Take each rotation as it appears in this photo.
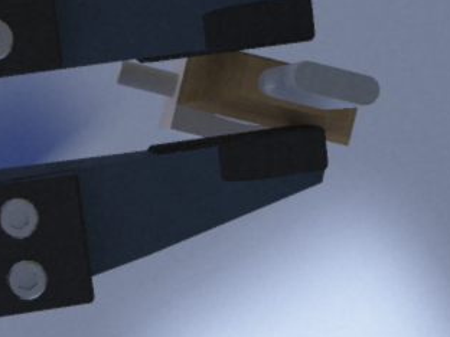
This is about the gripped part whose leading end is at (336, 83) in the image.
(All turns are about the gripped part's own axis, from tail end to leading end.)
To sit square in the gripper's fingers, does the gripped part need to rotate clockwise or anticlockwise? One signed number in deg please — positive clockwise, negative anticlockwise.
-21
